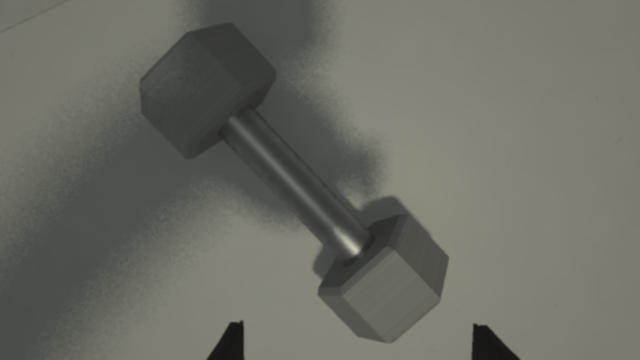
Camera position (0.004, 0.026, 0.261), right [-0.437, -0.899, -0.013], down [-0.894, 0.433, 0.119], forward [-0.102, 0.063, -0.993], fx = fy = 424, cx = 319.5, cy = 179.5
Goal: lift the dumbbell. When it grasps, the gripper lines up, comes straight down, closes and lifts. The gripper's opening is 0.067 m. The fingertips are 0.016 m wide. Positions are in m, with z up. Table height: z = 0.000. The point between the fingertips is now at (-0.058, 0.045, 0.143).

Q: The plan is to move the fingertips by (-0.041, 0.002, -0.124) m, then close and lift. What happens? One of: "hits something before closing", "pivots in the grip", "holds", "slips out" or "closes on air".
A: slips out

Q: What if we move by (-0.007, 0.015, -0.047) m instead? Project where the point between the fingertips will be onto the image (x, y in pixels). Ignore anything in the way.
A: (322, 319)
